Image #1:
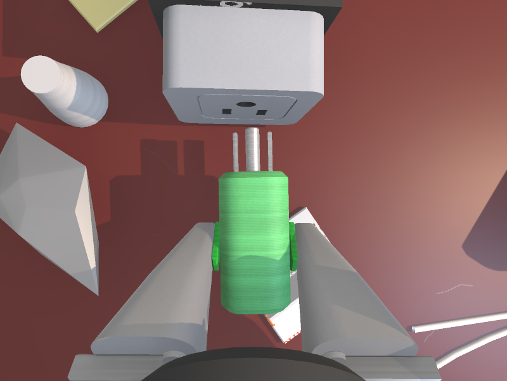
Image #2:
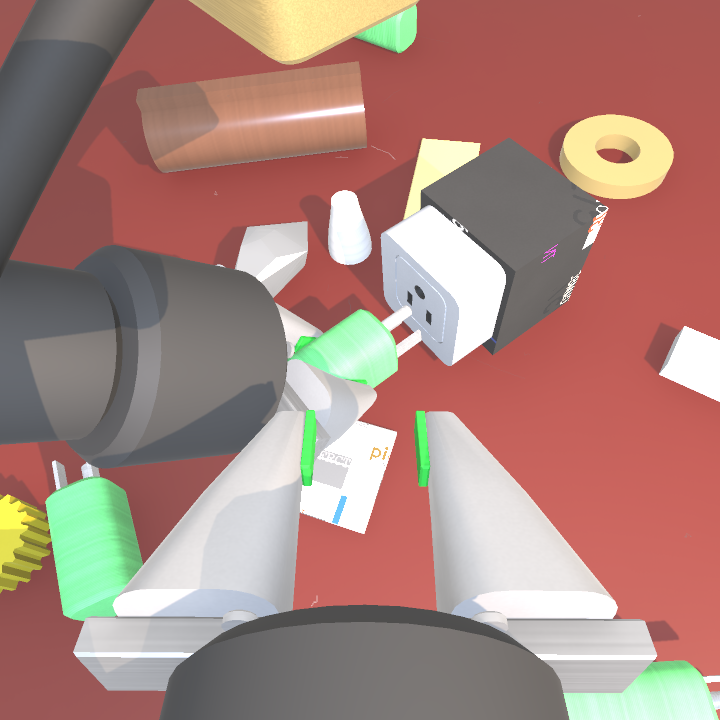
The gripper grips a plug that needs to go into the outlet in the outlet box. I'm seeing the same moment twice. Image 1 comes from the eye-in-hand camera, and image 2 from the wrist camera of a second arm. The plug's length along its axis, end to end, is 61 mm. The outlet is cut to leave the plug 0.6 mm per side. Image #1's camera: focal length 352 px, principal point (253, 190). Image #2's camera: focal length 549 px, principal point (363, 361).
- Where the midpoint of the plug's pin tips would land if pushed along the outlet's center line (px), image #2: (423, 309)
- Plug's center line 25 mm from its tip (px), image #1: (253, 200)
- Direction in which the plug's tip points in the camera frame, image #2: [0.79, -0.56, 0.25]
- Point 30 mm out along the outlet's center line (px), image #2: (361, 339)
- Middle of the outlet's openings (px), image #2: (419, 300)
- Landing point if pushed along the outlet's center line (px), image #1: (252, 110)
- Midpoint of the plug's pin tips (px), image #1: (252, 130)

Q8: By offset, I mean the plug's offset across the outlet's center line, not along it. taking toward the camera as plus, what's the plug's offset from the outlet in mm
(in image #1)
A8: -3.1 mm

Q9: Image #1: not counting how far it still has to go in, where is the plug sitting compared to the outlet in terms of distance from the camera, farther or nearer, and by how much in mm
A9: farther, 3.1 mm
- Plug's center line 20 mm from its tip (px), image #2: (372, 344)

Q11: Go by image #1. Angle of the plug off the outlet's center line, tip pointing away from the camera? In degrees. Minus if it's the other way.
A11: -1
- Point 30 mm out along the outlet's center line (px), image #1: (244, 194)

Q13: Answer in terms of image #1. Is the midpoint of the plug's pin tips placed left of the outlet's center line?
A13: No
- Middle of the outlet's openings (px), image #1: (245, 108)
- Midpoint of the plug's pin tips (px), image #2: (410, 318)

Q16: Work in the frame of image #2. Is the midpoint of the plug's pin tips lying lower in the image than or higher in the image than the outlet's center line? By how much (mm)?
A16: 3.8 mm lower

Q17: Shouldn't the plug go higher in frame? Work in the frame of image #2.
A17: Yes
